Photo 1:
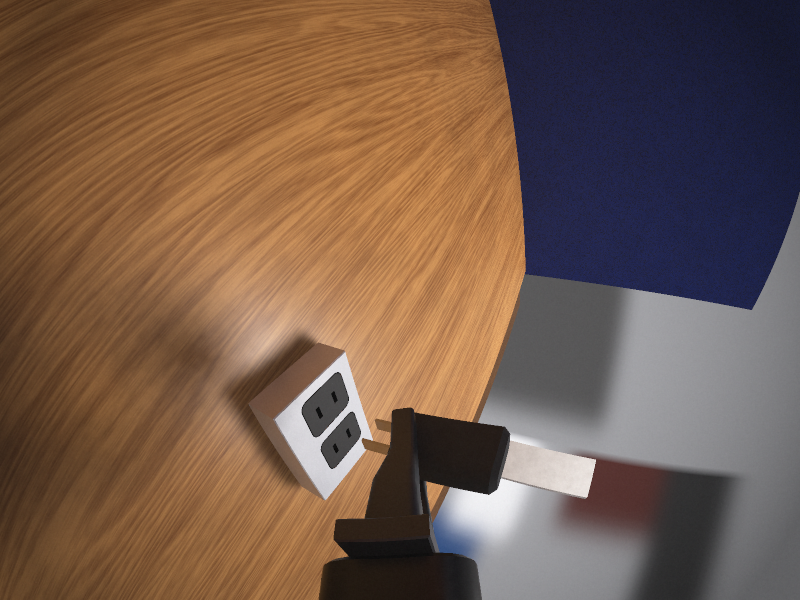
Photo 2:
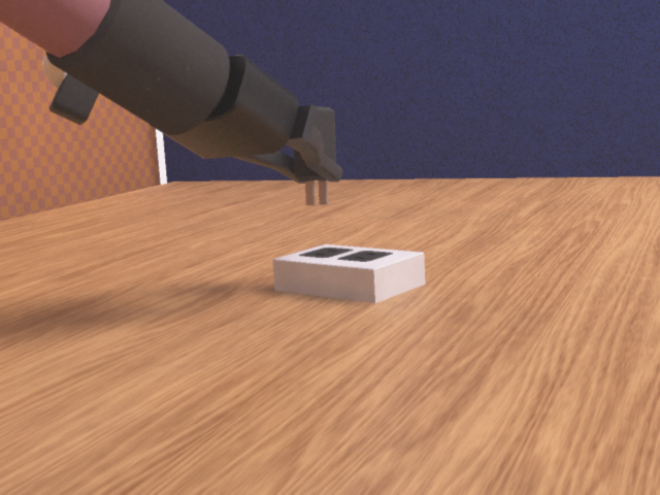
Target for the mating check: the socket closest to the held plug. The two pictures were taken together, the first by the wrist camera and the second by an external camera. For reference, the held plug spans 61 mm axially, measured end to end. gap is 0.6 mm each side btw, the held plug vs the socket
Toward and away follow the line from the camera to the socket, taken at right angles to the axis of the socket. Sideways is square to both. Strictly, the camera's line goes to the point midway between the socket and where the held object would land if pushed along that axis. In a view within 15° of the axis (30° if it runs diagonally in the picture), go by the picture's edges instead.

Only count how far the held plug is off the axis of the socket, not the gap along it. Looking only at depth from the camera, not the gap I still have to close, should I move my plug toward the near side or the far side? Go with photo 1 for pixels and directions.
Toward the far side.
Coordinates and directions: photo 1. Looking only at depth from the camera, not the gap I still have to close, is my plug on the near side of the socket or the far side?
It's on the near side.
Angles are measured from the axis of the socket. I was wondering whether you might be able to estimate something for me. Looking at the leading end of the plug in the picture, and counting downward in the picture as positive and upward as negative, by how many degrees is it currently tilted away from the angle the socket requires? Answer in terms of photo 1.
+7°
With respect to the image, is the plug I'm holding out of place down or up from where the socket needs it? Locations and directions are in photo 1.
down
